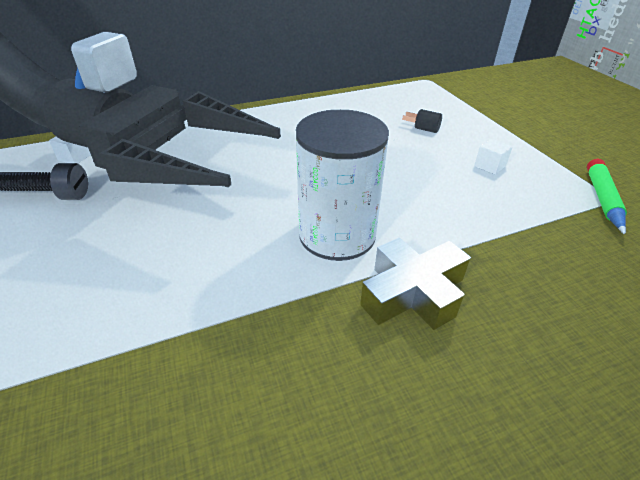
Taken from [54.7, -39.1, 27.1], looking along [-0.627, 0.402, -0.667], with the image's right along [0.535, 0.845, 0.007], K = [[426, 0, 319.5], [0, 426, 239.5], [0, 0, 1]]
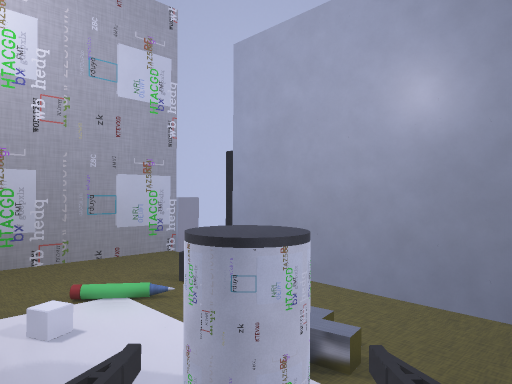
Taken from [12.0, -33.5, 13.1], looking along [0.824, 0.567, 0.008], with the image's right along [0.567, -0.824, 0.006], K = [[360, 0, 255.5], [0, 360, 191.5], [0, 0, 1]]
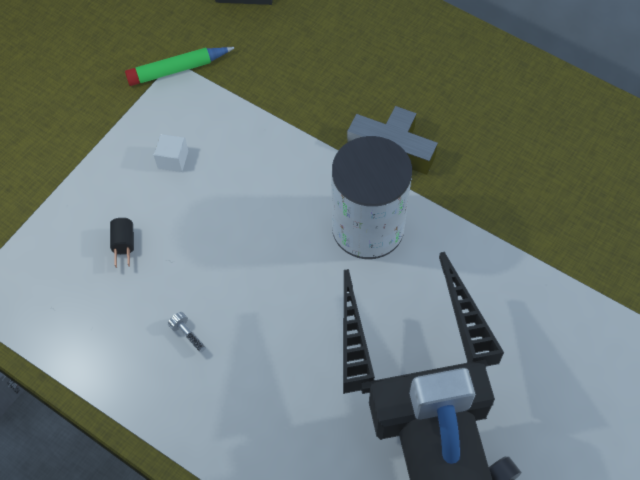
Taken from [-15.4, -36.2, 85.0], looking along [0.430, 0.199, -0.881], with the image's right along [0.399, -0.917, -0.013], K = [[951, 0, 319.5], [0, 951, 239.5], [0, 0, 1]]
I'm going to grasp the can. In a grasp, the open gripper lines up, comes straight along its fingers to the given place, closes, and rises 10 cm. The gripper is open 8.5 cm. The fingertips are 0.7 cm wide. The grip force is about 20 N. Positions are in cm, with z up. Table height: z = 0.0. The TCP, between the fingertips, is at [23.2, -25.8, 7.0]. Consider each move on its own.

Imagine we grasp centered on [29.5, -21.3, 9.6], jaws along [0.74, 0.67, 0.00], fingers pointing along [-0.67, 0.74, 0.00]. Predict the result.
It's held firmly, and lifts cleanly.

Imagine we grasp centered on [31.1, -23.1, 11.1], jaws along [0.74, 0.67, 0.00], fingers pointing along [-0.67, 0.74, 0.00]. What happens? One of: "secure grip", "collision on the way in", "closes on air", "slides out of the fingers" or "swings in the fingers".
slides out of the fingers

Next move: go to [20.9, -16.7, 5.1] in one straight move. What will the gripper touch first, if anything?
Nothing
